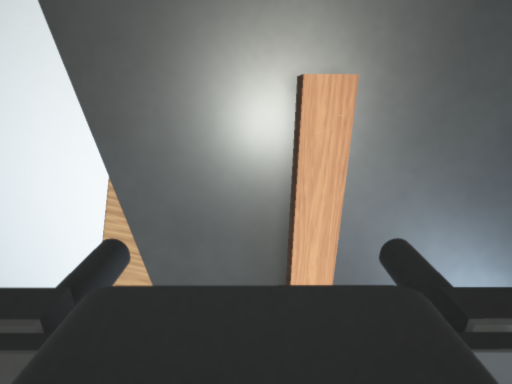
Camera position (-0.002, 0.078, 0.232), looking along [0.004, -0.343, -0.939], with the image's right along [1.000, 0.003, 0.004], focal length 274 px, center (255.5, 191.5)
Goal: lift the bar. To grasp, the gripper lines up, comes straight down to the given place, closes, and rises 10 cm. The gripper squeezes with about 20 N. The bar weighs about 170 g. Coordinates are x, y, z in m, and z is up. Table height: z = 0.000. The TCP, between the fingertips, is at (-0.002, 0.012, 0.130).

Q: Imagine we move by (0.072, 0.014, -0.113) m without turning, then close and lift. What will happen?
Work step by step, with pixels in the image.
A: Open fingertips: (277, 160) and (412, 160)
Their height above the table: 0.018 m
Way in: clear.
The fingers overlap it by 0.013 m from their tips.
Width at the pads: 0.037 m
Once gripped, the pads press on it about 5° from head-on.
Weight: about 170 g
Center of mass: (312, 227), 0.061 m horizontally from the middle of where it's gripped
The pads can hold that.
Answer: It's held firmly, and lifts cleanly.

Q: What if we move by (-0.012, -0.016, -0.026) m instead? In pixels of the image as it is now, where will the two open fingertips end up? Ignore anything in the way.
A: (132, 252) and (331, 251)

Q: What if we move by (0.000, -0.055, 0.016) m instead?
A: (134, 378) and (375, 378)
